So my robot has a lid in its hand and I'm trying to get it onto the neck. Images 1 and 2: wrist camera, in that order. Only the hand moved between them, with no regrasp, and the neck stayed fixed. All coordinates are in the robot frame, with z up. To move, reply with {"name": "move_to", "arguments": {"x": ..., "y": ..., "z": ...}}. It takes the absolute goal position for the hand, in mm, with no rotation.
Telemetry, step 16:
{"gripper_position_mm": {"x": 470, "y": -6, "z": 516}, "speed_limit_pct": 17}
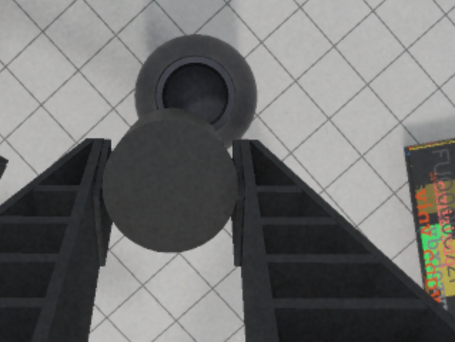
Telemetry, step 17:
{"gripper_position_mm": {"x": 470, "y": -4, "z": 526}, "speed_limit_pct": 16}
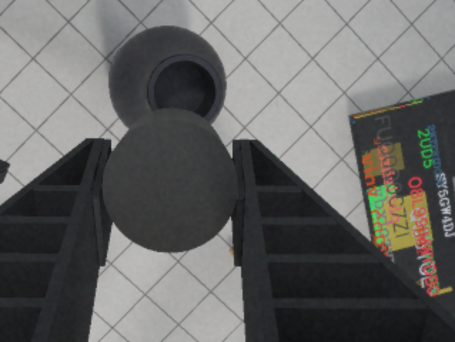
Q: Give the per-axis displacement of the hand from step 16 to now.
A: {"x": 0, "y": 2, "z": 10}
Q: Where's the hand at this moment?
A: {"x": 470, "y": -4, "z": 526}
